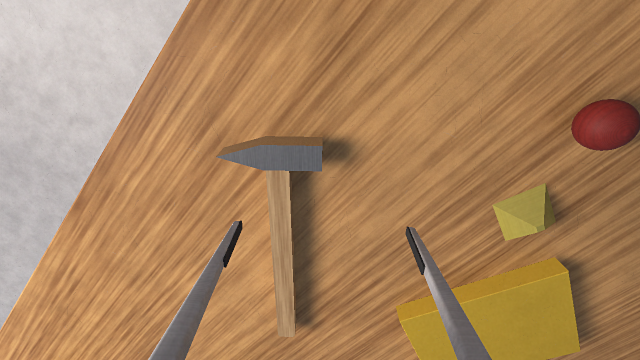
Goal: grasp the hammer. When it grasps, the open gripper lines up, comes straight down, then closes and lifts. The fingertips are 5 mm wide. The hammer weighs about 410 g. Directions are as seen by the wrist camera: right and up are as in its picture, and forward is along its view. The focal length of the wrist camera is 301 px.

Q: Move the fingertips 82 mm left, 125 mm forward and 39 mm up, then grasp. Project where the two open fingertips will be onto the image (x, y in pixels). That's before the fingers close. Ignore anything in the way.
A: (191, 164) and (285, 168)

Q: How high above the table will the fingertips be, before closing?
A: 7 mm

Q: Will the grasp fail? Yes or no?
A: Yes

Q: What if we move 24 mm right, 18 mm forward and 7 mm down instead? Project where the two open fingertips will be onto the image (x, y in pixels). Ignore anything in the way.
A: (288, 230) and (435, 236)

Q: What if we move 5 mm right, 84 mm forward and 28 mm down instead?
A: (274, 243) and (383, 247)

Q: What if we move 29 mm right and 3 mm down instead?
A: (295, 229) and (458, 235)
